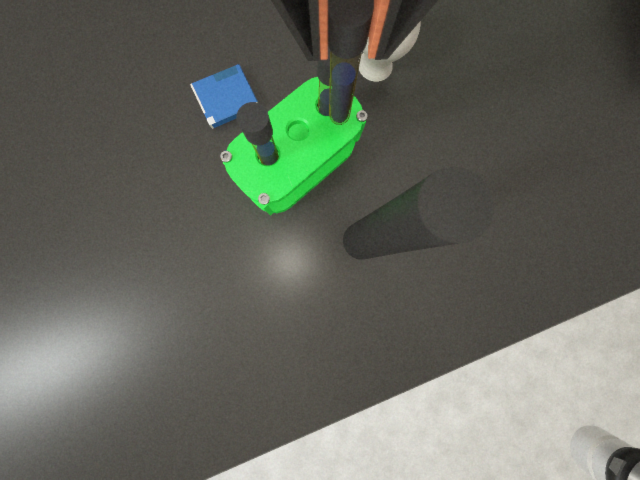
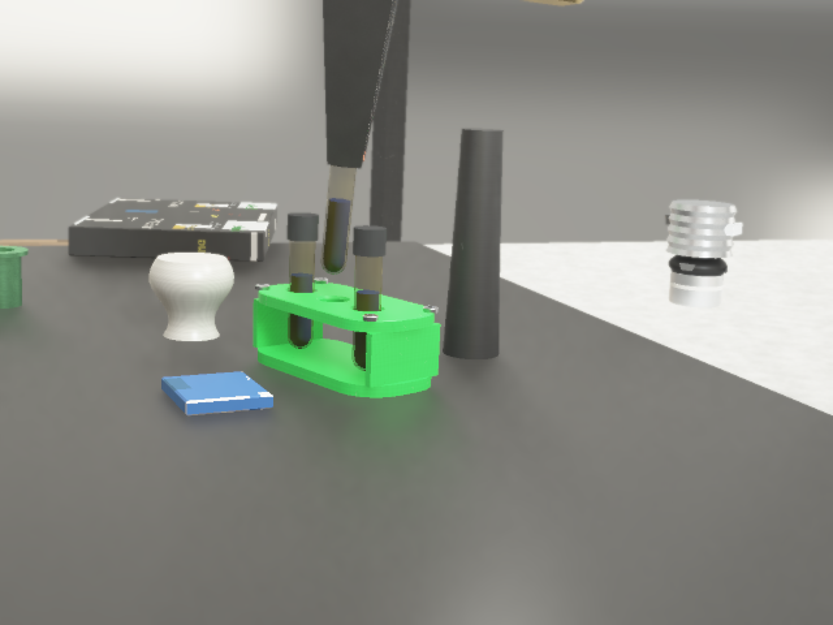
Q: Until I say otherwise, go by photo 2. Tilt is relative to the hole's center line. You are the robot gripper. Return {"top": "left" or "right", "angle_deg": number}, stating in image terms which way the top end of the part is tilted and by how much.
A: {"top": "right", "angle_deg": 4}

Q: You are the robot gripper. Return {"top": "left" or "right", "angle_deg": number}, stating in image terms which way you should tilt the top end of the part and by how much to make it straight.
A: {"top": "left", "angle_deg": 4}

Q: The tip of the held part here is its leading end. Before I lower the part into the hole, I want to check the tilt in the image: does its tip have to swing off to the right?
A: Yes

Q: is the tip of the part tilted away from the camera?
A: yes

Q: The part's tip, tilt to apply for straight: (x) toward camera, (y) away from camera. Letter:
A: x

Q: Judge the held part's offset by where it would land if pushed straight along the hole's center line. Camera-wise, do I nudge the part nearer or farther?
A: nearer

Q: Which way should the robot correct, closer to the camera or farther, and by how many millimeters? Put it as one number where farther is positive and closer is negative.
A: -21.3 mm

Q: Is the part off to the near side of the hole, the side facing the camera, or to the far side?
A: far
